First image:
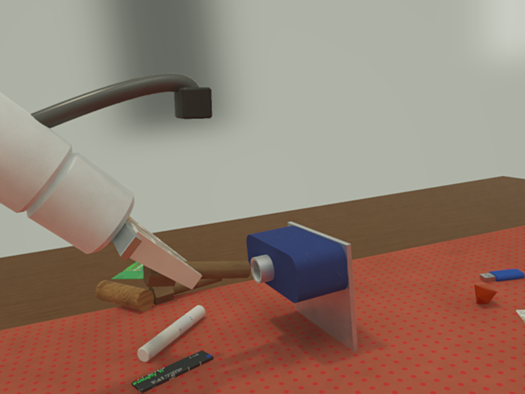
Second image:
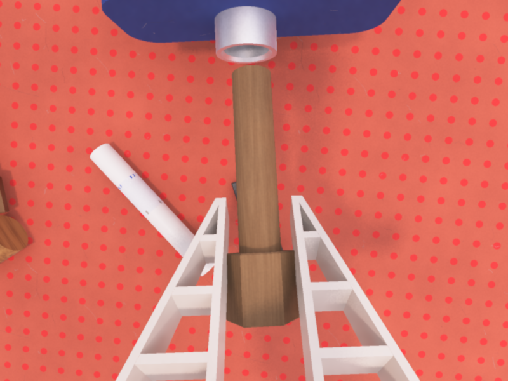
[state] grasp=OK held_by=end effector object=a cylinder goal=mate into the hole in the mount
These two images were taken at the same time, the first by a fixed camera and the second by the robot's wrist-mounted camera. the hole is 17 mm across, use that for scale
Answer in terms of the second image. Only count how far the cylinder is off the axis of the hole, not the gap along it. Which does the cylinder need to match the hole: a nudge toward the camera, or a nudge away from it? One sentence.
It needs a nudge away from the camera.

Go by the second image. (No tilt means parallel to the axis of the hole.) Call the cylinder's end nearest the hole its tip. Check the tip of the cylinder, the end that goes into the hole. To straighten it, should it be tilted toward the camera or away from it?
Toward the camera

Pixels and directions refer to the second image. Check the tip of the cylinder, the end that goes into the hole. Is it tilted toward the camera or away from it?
Away from it

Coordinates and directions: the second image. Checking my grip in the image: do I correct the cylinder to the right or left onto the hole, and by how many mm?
Left, 1.5 mm
